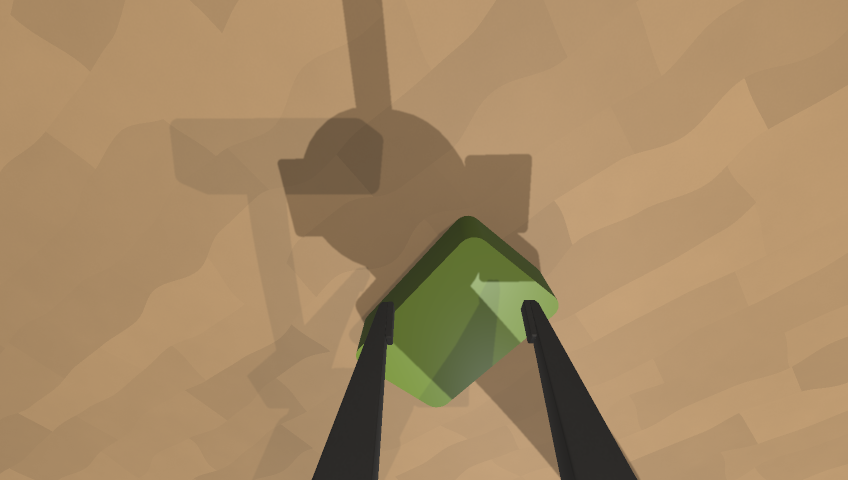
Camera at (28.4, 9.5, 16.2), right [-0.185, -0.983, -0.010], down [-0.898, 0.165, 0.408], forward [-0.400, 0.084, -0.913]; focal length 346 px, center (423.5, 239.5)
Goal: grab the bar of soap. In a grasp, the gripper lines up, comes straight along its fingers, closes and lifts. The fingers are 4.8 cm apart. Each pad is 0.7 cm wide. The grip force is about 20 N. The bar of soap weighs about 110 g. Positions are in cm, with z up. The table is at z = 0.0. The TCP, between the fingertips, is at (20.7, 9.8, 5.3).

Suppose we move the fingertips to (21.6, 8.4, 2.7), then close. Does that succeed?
No.
